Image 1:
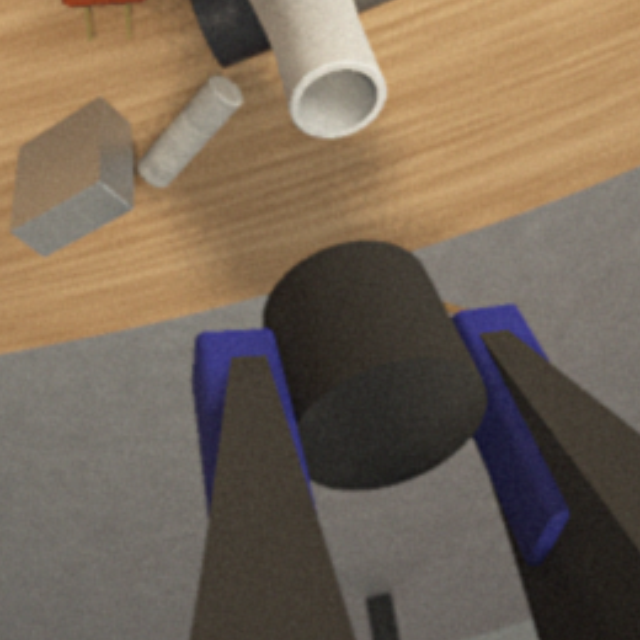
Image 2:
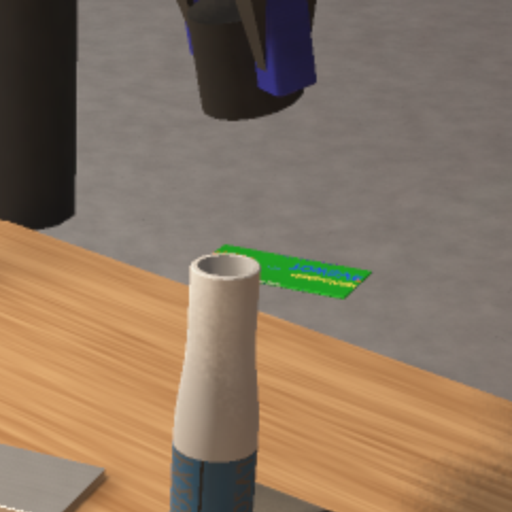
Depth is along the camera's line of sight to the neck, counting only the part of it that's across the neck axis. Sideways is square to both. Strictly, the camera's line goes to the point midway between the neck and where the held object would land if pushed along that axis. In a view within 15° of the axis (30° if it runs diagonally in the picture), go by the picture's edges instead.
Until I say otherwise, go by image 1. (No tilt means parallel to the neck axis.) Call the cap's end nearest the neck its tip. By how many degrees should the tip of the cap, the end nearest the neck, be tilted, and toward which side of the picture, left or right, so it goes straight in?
4.8° to the right
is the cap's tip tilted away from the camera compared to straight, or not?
yes
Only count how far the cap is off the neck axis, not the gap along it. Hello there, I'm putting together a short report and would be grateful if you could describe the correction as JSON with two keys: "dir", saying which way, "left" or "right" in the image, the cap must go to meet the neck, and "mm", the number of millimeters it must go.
{"dir": "right", "mm": 7.5}
